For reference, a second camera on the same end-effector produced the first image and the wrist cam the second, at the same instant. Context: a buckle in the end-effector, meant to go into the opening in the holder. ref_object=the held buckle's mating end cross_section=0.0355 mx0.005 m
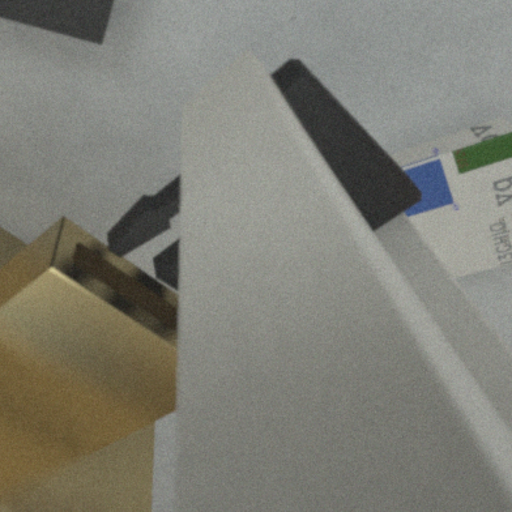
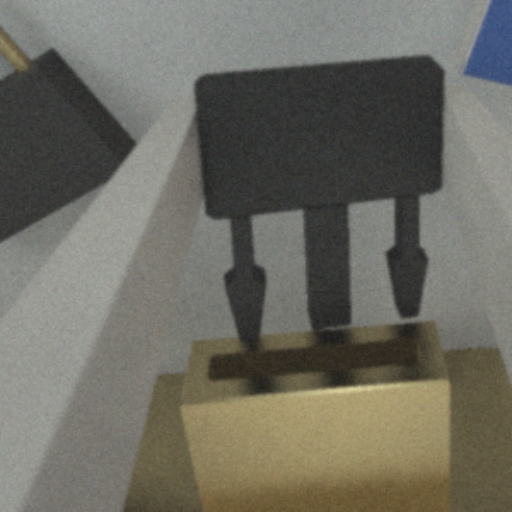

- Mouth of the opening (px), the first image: (147, 300)
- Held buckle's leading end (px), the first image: (164, 276)
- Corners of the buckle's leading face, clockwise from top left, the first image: (106, 231), (212, 297), (217, 317), (108, 250)
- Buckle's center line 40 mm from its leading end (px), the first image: (328, 156)
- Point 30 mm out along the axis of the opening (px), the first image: (270, 219)
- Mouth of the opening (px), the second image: (314, 359)
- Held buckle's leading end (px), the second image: (329, 320)
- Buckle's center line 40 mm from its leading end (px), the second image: (322, 113)
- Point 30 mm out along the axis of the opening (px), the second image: (298, 216)
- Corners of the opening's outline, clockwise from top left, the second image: (210, 354), (417, 337), (422, 363), (206, 381)
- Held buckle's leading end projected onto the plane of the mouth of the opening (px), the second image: (329, 326)
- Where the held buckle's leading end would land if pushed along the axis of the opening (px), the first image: (159, 279)
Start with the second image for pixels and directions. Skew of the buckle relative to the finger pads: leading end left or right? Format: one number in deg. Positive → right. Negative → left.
0
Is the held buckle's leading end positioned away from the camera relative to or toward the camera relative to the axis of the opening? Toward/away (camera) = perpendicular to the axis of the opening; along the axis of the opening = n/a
Away
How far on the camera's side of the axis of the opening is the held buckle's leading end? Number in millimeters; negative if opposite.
-6.7
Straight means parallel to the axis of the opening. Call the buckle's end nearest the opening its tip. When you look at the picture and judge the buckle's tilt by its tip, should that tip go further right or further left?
The tip should go further right.
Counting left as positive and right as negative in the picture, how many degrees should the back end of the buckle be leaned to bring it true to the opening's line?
3°
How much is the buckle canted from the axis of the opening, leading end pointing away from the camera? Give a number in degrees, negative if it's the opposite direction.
-6
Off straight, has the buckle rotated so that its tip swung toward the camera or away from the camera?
Toward the camera
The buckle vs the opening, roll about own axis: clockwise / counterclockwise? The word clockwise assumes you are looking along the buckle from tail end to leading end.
Counterclockwise
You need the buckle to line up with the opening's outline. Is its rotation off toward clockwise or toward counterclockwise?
It's off toward counterclockwise.
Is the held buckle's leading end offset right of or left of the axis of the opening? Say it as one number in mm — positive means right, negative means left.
+3.3
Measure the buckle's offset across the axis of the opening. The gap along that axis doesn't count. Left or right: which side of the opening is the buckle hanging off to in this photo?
right
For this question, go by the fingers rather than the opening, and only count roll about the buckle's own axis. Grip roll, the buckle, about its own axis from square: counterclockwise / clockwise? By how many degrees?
Counterclockwise, 8°
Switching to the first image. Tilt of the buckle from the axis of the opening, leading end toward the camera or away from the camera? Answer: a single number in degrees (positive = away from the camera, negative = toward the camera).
-7
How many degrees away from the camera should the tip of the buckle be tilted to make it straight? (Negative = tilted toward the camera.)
7°
